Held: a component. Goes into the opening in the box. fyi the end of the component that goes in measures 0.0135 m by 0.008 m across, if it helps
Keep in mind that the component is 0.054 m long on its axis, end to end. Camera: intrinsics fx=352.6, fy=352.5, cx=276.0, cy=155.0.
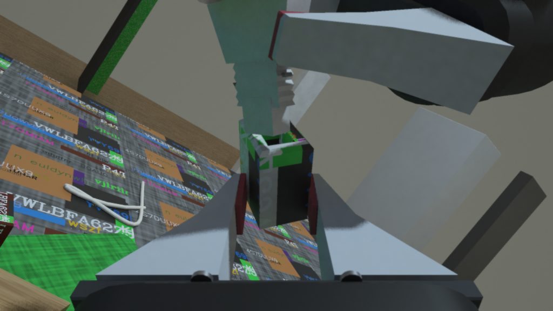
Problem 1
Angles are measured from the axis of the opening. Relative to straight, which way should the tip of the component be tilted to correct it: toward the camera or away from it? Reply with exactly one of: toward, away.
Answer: away

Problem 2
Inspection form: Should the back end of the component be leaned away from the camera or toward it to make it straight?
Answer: The back end should be leaned 17° toward the camera.

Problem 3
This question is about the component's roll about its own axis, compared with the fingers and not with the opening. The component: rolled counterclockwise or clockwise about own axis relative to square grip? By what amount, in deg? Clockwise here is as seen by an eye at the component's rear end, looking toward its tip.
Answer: 15 degrees counterclockwise

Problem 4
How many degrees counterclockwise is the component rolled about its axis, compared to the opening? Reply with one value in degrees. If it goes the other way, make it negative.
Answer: 28

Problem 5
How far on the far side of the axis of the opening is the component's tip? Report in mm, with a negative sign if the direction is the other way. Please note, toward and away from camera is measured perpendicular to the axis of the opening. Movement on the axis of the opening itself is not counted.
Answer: -9

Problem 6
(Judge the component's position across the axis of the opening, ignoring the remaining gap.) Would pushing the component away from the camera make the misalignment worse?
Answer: No

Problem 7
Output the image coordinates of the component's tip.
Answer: [267, 132]

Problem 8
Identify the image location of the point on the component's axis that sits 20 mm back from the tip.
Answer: [262, 70]

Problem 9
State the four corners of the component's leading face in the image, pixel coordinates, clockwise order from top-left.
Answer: [245, 133], [261, 129], [289, 131], [273, 136]

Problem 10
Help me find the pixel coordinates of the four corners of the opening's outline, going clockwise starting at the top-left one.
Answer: [256, 126], [279, 123], [294, 141], [268, 145]

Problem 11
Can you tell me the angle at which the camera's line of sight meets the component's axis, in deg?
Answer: 79

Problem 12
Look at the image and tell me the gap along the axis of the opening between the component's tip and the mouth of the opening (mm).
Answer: 5

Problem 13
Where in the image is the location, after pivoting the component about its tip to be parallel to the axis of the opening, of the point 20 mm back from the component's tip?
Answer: [267, 74]

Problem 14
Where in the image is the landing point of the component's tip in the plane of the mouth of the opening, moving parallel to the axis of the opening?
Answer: [267, 145]

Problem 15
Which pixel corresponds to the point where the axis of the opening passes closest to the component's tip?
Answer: [274, 121]

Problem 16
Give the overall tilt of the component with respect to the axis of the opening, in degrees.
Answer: 18
